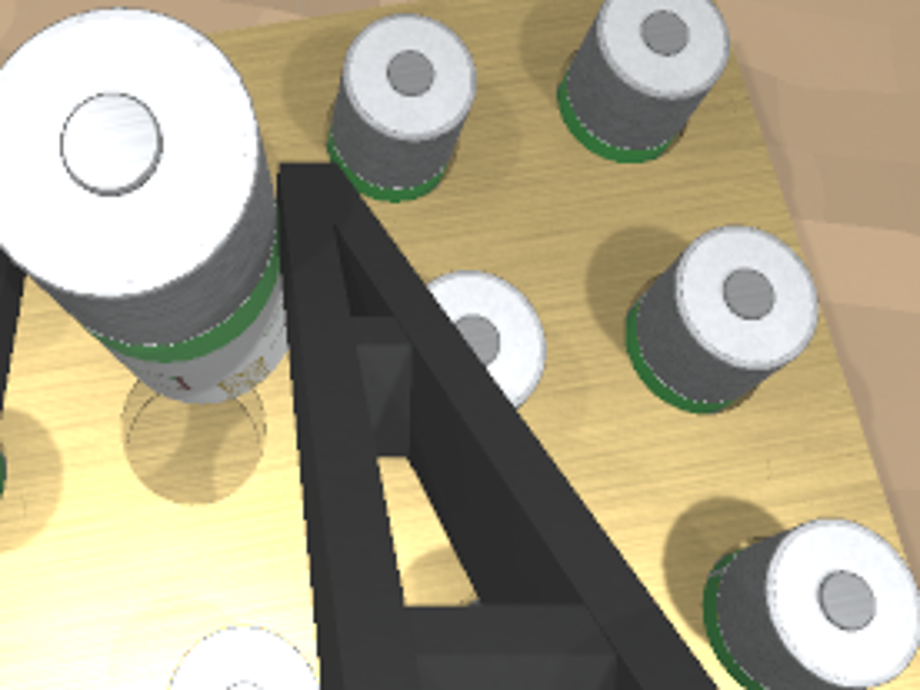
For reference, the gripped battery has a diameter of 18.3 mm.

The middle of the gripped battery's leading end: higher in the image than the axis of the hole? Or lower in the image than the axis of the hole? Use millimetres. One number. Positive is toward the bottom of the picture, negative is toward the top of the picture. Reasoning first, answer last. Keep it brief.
Tip at (202, 303), hole at (193, 427)
Gap along the axis ≈ 82.2 mm
Pushed straight in, it lands at (199, 445)
Its miss has a component of 18.1 px toward the bottom of the picture
Scale that way ≈ 7.71 px/mm
Offset = 18.1 / 7.71 = 2.3 mm
So: 2.3
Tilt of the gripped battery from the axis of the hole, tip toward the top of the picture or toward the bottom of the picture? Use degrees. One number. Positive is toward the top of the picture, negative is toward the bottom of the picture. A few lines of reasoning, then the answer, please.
Tip at (202, 303)
50 mm back along its center line: (141, 196)
If it were straight, that would be at (206, 137)
The difference has a component of 57.1 px toward the bottom of the picture
At about 13.89 px/mm, that's 57.1 / 13.89 = 4.1 mm
Its top leans asin(4.1 / 50) = 5° that way, so its tip points toward the top of the picture
So: 5
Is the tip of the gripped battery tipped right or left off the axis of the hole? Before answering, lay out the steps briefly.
Tip at (202, 303)
50 mm back along its center line: (141, 196)
If it were straight, that would be at (206, 137)
The difference has a component of 65.0 px left
At about 14.18 px/mm, that's 65.0 / 14.18 = 4.6 mm
Its top leans asin(4.6 / 50) = 5° that way, so its tip points right
So: right
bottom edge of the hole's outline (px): (193, 505)
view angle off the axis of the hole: 9°
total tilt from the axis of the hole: 7°
